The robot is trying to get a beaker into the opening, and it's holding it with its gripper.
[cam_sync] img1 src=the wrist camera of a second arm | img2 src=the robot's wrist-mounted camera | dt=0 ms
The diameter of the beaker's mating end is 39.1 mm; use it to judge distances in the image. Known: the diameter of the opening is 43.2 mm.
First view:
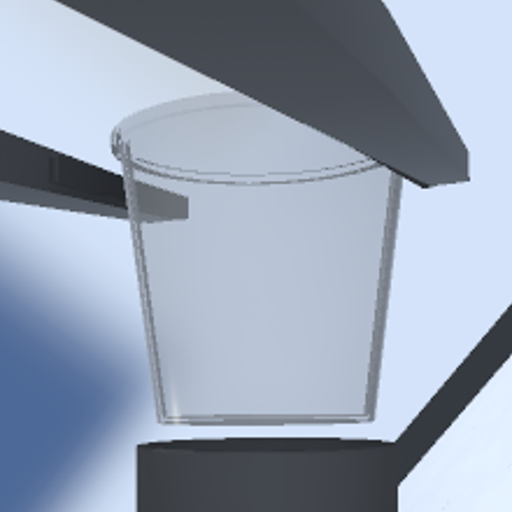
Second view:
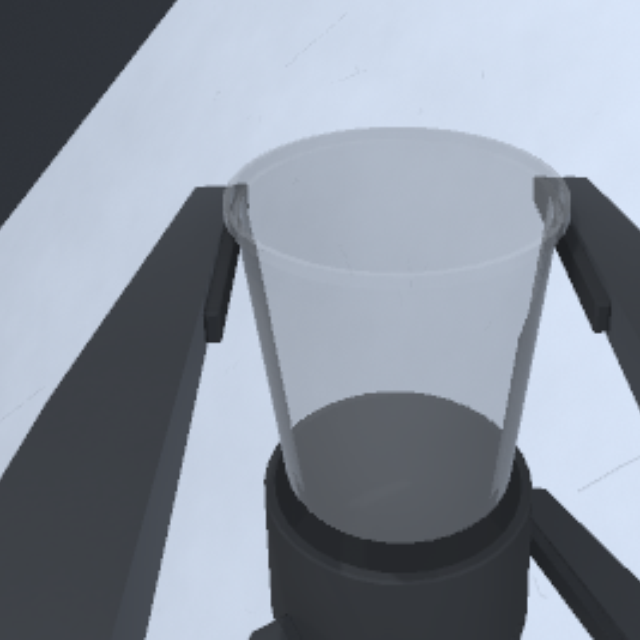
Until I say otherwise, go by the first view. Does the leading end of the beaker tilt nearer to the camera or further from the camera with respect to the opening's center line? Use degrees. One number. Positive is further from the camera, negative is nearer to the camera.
0
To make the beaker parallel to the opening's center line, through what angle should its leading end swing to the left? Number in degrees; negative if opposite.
0
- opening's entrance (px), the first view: (265, 443)
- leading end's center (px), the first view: (265, 421)
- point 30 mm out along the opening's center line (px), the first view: (263, 277)
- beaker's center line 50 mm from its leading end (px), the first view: (262, 145)
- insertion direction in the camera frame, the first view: [0.01, 1.00, 0.00]
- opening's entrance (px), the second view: (397, 473)
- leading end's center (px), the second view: (397, 455)
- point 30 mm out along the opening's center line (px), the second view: (395, 325)
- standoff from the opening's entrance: 3.9 mm
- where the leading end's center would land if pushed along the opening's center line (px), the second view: (397, 474)
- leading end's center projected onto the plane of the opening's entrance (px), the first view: (265, 443)
